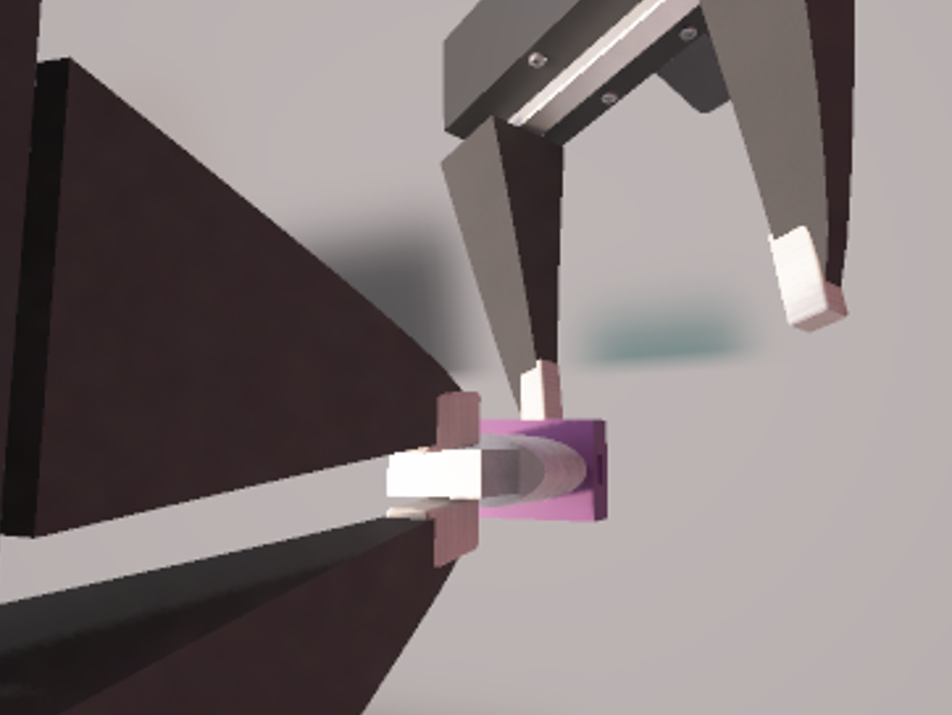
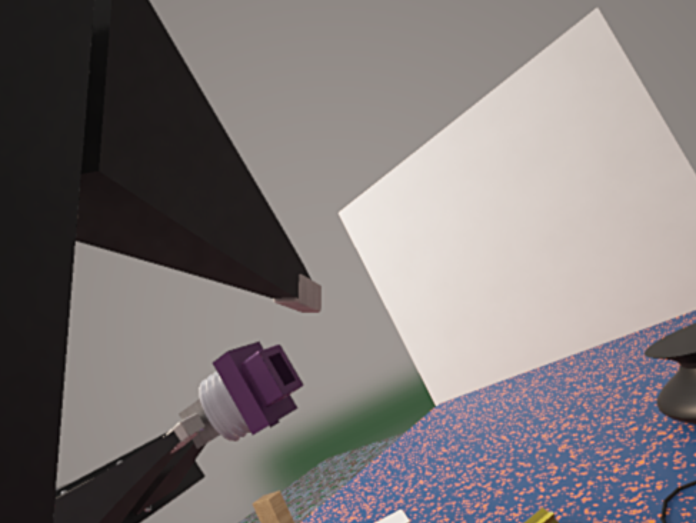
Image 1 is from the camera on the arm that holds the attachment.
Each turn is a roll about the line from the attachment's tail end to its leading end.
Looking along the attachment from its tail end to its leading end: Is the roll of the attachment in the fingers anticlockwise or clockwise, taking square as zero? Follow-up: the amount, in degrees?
Anticlockwise, 2°
